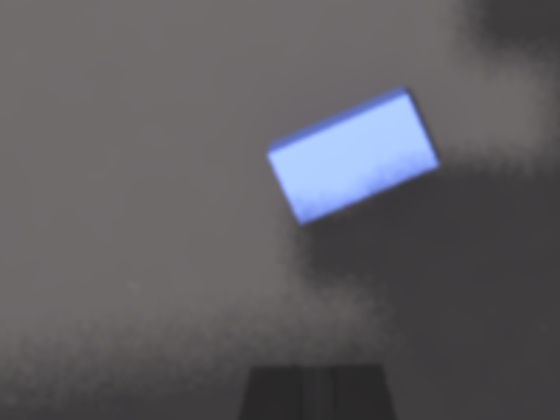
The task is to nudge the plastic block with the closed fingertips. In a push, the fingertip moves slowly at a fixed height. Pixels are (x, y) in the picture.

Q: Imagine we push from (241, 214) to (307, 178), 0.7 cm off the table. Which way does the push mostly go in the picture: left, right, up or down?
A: right

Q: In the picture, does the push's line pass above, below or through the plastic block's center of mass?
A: Through it

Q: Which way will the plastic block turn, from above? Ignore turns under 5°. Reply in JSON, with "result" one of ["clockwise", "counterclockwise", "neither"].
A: {"result": "neither"}
